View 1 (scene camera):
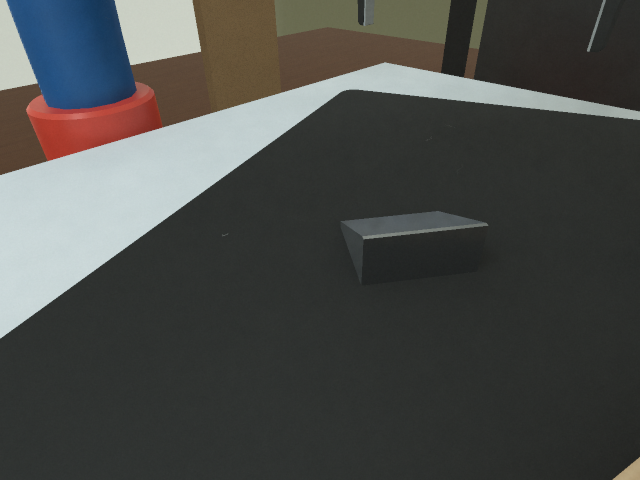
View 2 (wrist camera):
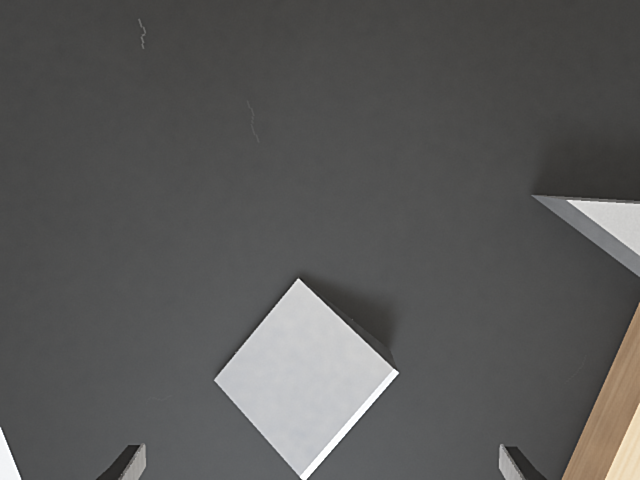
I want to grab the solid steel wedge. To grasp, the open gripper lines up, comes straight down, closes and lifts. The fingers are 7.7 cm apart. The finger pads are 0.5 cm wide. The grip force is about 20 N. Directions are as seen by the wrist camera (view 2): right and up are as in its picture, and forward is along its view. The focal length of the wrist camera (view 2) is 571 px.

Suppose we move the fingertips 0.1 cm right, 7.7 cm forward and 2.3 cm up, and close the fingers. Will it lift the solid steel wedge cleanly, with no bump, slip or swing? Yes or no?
No

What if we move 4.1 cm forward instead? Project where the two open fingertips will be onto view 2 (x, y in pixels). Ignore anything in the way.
[189, 401] and [454, 401]

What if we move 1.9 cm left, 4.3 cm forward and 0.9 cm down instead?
[125, 429] and [387, 430]

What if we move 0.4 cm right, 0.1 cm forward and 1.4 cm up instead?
[165, 387] and [516, 388]
